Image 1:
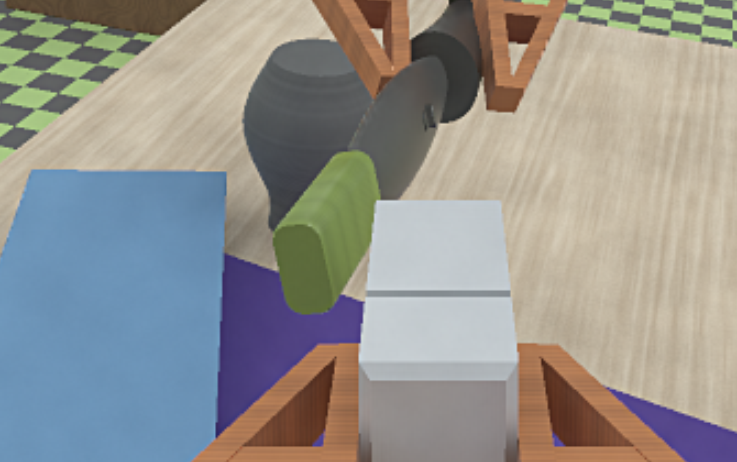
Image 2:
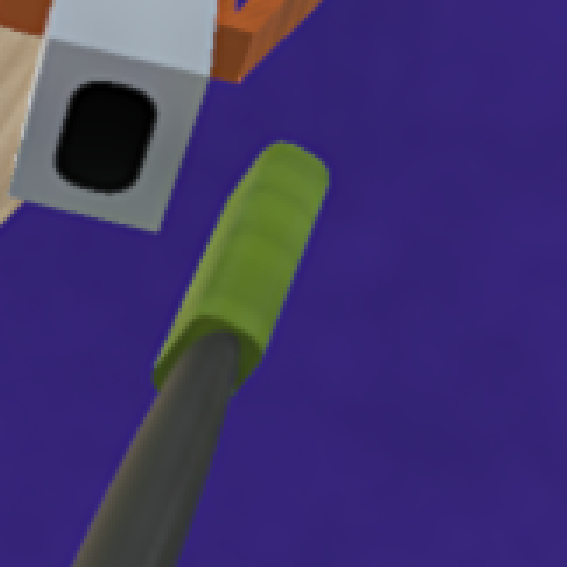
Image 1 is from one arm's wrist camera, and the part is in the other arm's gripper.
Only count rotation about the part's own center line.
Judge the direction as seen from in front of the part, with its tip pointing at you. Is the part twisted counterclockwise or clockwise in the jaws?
counterclockwise
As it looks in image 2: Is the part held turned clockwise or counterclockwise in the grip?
clockwise
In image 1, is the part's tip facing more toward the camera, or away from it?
toward
